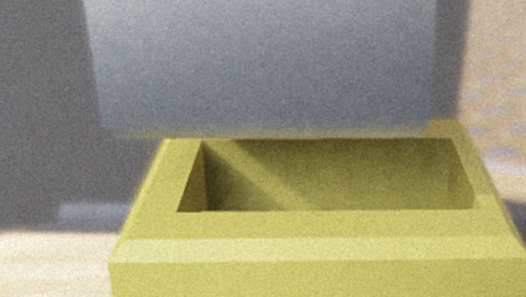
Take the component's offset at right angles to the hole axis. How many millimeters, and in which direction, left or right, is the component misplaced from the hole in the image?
6.2 mm, left
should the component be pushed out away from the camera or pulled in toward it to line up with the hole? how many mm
pushed out away from the camera, 1.4 mm
